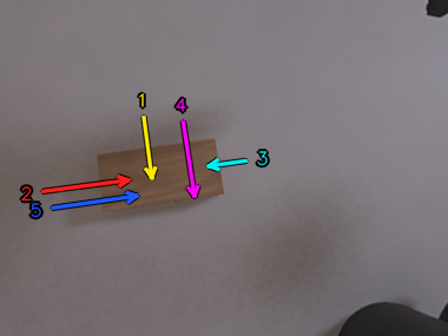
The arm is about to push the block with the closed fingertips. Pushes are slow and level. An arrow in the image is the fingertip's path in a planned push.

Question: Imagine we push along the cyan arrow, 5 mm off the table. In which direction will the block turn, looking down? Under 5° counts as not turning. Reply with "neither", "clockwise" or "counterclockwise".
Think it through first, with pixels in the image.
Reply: The push goes from (246, 160) to (208, 166).
In the image, it goes mostly left.
The center of mass is at (160, 175).
The push's line passes through the center of mass.
Pushing left, through the center of mass, slides it with almost no turn.
Answer: neither
